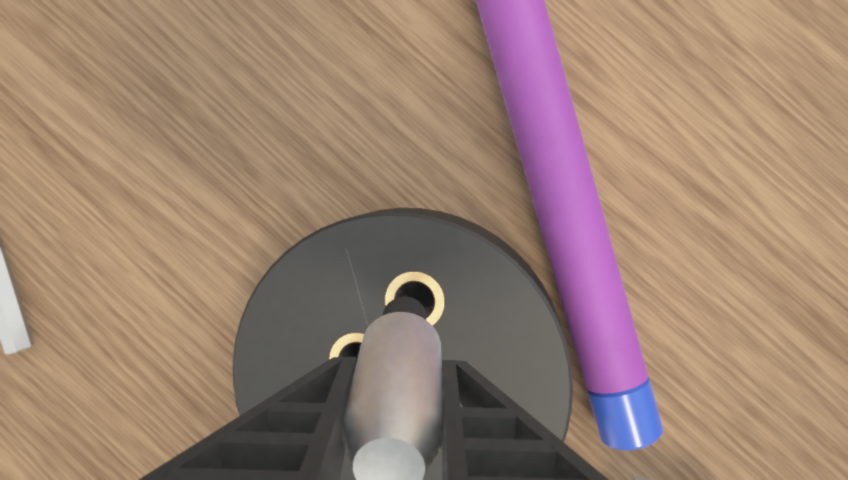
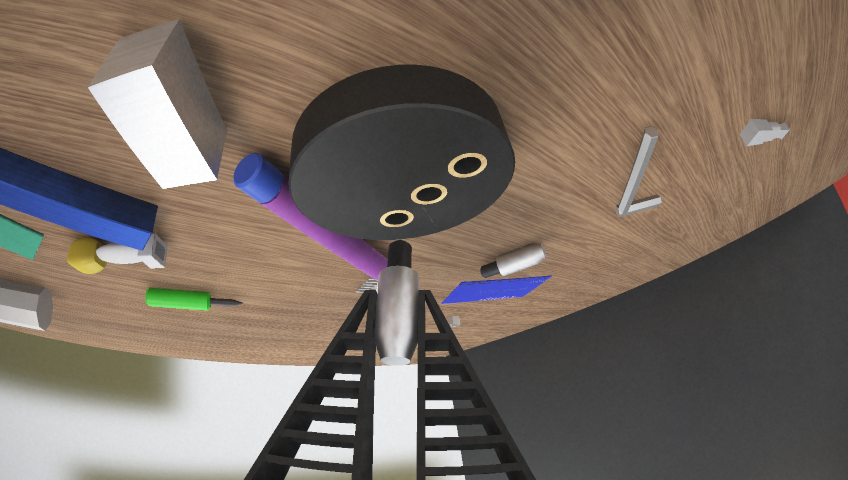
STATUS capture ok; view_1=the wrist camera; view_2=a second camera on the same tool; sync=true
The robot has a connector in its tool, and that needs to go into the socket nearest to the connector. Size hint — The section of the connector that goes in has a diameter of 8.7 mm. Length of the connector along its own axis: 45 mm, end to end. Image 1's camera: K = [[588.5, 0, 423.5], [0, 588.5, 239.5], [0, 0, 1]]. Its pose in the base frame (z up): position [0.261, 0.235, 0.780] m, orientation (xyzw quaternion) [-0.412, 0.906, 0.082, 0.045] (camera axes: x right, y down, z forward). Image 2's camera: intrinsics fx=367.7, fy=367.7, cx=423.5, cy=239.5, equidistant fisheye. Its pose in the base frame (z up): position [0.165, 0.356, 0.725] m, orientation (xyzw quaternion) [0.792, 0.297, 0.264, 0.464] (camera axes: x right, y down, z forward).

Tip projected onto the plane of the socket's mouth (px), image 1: x=414, y=301
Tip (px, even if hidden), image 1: x=404, y=313
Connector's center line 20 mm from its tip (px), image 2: x=398, y=291
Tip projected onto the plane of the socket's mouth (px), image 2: x=397, y=218
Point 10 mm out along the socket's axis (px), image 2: x=399, y=241
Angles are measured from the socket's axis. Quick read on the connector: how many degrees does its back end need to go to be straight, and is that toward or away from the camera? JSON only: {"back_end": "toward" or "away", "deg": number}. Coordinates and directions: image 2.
{"back_end": "away", "deg": 12}
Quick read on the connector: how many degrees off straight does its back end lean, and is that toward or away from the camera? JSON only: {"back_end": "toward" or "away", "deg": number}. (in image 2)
{"back_end": "toward", "deg": 12}
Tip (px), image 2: x=400, y=244
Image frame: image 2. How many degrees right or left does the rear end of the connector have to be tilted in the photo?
8° right.
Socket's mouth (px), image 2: x=396, y=218
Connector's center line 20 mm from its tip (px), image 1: x=399, y=365
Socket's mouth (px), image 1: x=414, y=301
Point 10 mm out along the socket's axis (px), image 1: x=406, y=311
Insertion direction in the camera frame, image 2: [-0.14, -0.89, 0.43]
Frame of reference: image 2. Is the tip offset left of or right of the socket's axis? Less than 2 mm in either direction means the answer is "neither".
neither
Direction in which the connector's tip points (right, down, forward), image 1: [0.01, -0.32, 0.95]
